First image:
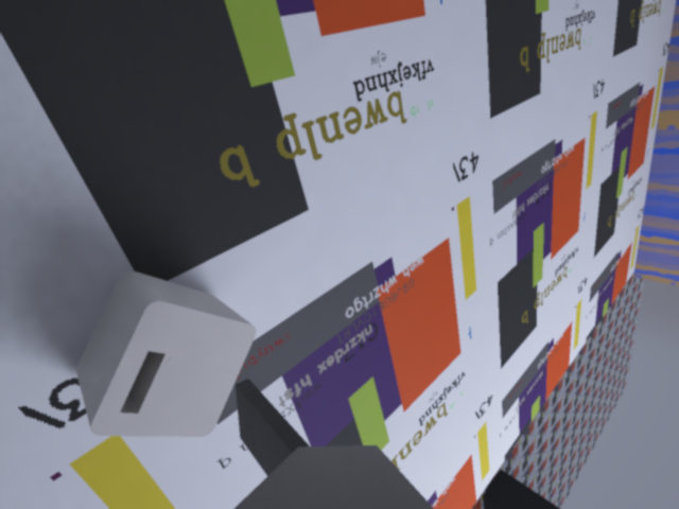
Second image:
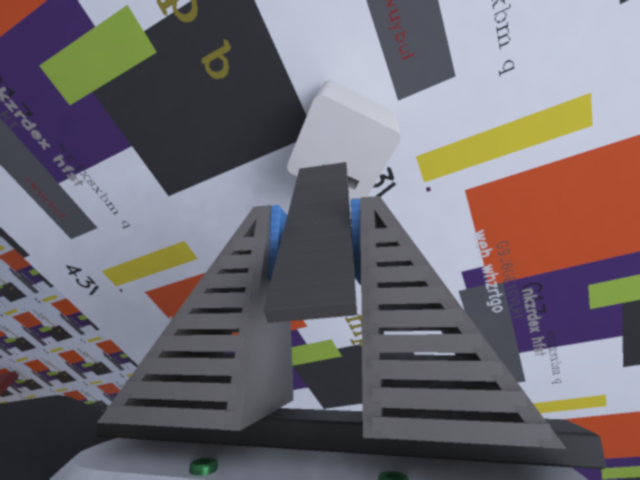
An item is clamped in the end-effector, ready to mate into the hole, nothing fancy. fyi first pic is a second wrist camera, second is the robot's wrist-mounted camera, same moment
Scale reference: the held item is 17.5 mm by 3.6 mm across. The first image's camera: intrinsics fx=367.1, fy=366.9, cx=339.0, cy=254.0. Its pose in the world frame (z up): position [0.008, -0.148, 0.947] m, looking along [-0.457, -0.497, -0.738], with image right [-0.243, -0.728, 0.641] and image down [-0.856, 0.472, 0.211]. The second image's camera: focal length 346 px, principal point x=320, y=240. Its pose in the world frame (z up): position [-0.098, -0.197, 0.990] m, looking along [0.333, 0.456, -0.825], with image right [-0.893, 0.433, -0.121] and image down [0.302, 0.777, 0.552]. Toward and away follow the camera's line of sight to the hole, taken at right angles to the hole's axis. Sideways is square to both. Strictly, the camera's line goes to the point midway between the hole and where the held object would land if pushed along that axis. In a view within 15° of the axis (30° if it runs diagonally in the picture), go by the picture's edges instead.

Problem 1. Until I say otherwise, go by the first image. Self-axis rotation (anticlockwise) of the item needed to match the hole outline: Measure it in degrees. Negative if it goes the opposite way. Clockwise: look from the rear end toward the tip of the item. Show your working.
Across its tip, its midline runs from x=237, y=411 to x=250, y=405
Matched to the hole, that would run from x=238, y=408 to x=249, y=408
So it's rolled about 33° anticlockwise
Final answer: -33
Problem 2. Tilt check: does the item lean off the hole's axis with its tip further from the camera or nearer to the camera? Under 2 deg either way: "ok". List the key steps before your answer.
Tip at x=243, y=408
10 mm back along its center line: x=263, y=432
If it were straight, that would be at x=262, y=430
The difference has a component of 2.4 px further from the camera
At about 2.98 px/mm, that's 2.4 / 2.98 = 0.8 mm
Its rear end leans asin(0.8 / 10) = 5° that way, so its tip points nearer to the camera
Final answer: Nearer
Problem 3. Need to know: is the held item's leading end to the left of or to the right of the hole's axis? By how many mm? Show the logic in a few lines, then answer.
Tip at x=243, y=408, hole at x=143, y=382
Gap along the axis ≈ 31.7 mm
Pushed straight in, it lands at x=199, y=357
Its miss has a component of 60.9 px to the right
Scale that way ≈ 3.69 px/mm
Offset = 60.9 / 3.69 = 16.5 mm
Final answer: 16.5 mm right
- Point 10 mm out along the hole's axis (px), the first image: x=152, y=399
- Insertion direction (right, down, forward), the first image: [-0.64, -0.21, 0.74]
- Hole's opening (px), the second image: x=339, y=177
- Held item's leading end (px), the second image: x=323, y=169
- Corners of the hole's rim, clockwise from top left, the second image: x=323, y=164, x=359, y=181, x=354, y=190, x=318, y=173
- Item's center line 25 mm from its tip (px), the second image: x=320, y=199
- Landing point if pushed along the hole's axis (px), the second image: x=331, y=142
